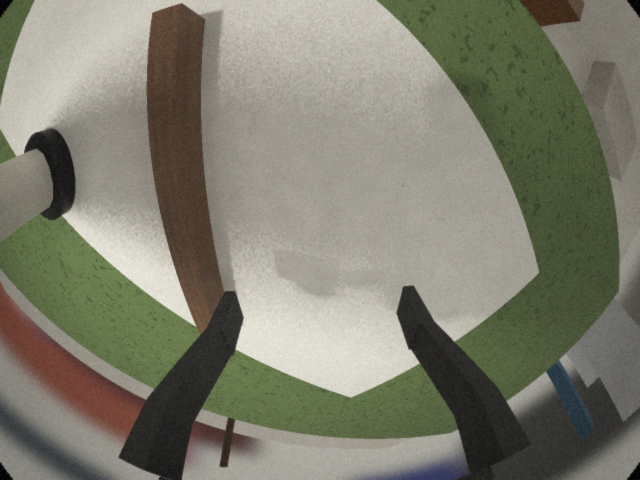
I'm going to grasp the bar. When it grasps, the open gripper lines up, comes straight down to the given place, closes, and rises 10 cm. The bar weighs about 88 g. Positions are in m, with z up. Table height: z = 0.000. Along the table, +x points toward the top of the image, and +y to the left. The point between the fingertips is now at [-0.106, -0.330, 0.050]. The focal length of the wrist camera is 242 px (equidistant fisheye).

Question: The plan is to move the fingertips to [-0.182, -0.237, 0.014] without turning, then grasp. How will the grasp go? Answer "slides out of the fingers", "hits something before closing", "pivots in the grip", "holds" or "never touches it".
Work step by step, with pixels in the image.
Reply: Open fingertips: [177, 327] and [267, 333]
Their height above the table: 0.014 m
Way in: clear.
The fingers overlap it by 0.018 m from their tips.
Width at the pads: 0.019 m
Once gripped, the pads press on it head-on.
Weight: about 88 g
Center of mass: [184, 204], 0.119 m horizontally from the middle of where it's gripped
The pads can hold that.
Answer: holds
